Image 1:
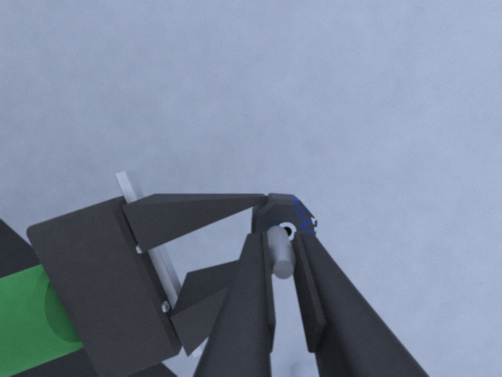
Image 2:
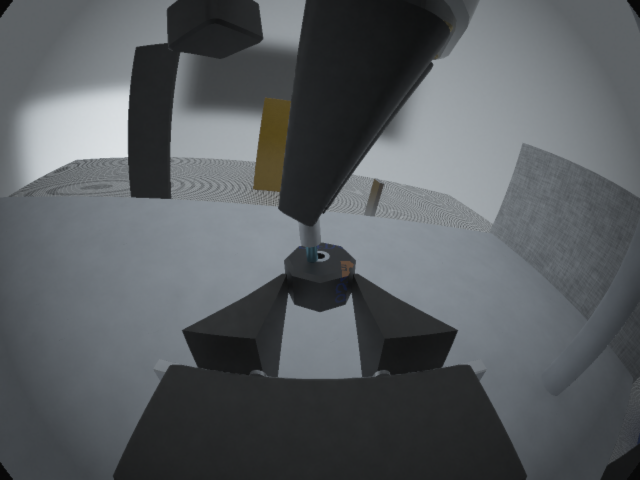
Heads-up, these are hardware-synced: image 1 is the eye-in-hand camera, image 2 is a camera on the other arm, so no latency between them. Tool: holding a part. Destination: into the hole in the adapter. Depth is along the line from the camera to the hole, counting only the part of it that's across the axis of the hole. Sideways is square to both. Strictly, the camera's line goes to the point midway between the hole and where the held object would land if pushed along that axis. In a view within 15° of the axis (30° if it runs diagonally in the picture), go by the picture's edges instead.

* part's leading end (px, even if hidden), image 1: (275, 228)
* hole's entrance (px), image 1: (286, 231)
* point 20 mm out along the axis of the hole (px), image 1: (294, 248)
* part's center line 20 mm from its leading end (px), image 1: (278, 243)
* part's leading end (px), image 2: (312, 260)
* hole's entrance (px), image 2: (319, 256)
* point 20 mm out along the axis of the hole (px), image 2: (319, 220)
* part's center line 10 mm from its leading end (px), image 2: (311, 243)
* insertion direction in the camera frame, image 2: [0.00, 0.88, 0.47]
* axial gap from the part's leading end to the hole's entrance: 0 mm
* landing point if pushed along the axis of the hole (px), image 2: (312, 261)
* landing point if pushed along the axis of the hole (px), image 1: (275, 228)
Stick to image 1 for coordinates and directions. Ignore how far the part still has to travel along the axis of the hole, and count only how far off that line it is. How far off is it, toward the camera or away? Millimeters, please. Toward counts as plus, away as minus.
+4 mm
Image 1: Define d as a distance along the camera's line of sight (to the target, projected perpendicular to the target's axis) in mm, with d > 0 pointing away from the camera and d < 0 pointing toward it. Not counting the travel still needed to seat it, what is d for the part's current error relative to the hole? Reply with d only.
-4
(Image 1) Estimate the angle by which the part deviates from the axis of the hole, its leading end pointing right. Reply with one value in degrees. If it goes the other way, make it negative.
2.4
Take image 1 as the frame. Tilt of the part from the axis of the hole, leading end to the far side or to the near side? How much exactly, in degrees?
3.6° to the far side
